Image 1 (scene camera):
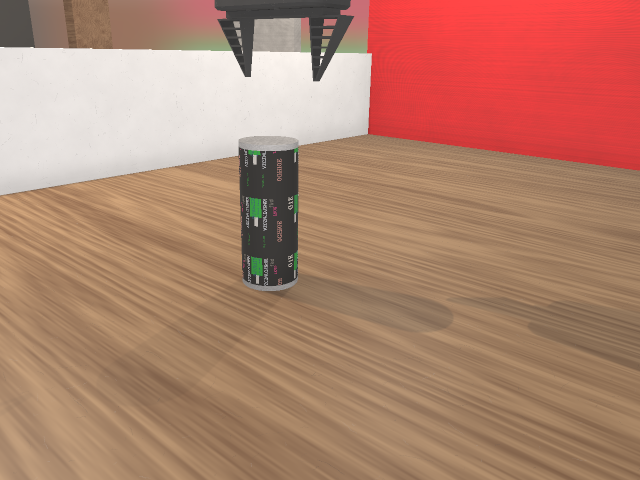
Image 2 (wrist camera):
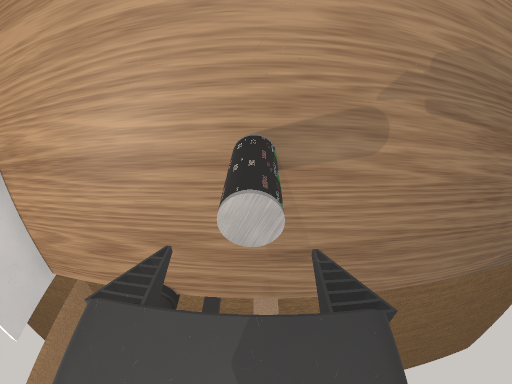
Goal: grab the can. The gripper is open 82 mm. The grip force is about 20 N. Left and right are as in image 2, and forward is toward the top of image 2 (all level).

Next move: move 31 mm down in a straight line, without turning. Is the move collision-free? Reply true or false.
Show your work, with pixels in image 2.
Path of the gripper's tip: (240, 251) to (243, 219)
Height above the table: 185 mm to 155 mm
Nothing is in the way.
Answer: true
